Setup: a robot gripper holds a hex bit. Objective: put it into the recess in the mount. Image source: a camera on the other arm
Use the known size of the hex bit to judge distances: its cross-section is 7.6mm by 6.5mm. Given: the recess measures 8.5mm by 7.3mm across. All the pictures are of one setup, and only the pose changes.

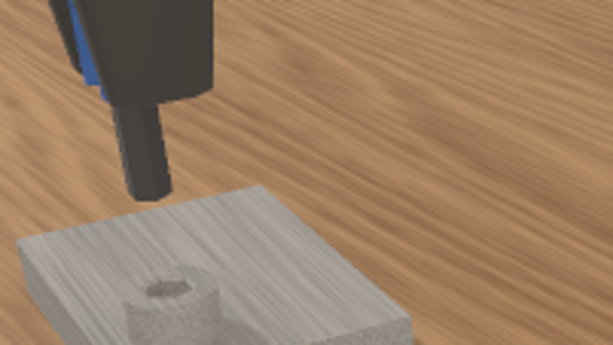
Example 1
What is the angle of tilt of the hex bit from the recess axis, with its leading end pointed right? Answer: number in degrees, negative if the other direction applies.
0
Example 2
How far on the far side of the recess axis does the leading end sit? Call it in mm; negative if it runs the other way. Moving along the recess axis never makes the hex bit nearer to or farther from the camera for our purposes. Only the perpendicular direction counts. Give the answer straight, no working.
0.0
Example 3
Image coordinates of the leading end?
(150, 194)
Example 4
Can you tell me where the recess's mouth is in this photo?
(168, 286)
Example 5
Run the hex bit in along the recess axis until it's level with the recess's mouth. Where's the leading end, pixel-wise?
(168, 286)

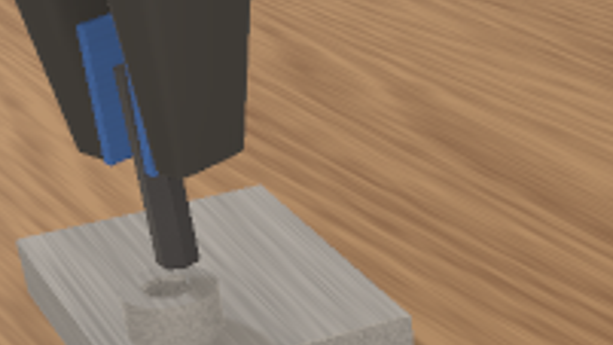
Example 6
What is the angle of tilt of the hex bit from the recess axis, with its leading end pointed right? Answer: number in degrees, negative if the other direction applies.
2
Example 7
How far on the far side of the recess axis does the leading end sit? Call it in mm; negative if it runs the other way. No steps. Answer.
2.8
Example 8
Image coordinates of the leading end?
(179, 263)
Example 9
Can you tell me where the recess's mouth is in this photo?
(168, 286)
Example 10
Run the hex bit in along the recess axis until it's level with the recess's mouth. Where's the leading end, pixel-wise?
(181, 277)
